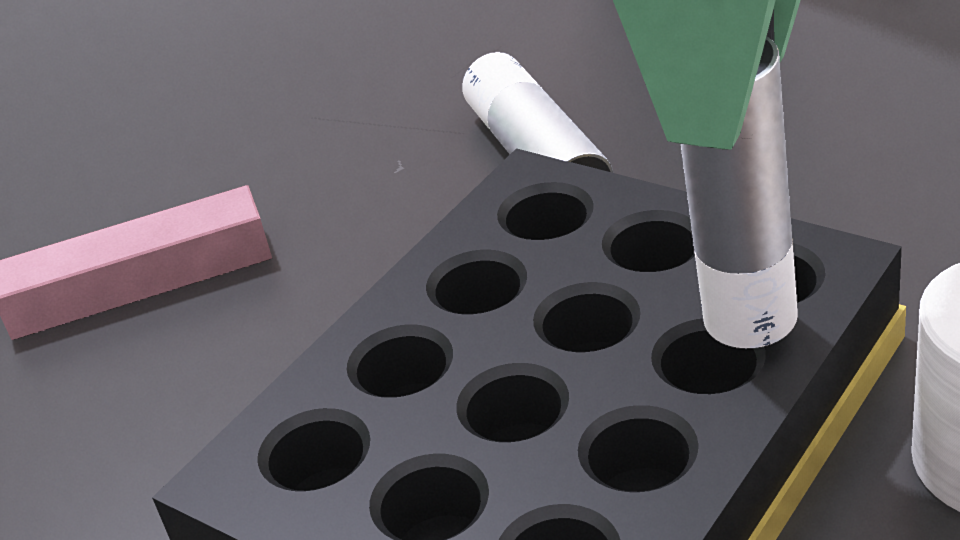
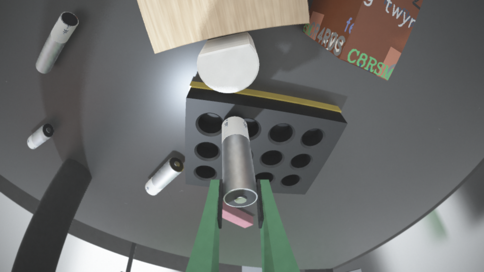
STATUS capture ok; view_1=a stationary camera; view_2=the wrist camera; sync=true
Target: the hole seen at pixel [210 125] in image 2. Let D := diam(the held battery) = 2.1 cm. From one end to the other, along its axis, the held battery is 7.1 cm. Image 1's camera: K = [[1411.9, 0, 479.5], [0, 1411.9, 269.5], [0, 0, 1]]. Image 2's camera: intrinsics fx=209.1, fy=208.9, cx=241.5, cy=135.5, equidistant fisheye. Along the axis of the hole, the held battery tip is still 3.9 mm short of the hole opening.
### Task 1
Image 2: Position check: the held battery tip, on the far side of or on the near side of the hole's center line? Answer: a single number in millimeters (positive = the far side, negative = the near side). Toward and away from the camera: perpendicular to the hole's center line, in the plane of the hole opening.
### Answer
-3.8

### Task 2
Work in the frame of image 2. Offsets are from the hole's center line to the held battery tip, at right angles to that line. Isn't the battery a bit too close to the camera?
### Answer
Yes

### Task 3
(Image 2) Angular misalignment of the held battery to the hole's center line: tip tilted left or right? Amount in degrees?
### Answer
left, 3°

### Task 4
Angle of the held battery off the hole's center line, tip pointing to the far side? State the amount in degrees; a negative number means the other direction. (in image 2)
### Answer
-1

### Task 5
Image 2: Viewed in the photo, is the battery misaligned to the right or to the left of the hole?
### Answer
Right

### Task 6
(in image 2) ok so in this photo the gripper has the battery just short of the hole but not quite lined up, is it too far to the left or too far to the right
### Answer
too far to the right
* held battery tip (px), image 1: [750, 316]
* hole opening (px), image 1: [770, 273]
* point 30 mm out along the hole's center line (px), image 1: [767, 169]
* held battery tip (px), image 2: [234, 126]
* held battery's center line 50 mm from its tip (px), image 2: [238, 173]
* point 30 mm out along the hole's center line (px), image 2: [206, 148]
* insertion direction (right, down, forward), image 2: [-0.02, -0.63, 0.78]
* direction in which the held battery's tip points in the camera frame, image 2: [-0.08, -0.65, 0.76]
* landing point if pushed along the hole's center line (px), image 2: [234, 123]
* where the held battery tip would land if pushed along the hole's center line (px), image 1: [750, 329]

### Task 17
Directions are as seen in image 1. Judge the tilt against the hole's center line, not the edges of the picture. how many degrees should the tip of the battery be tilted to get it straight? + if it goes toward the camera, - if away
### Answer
+3°

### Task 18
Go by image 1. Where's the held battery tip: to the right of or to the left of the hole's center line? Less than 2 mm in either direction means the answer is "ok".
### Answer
left

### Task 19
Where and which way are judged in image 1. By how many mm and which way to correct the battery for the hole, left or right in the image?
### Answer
4.9 mm right
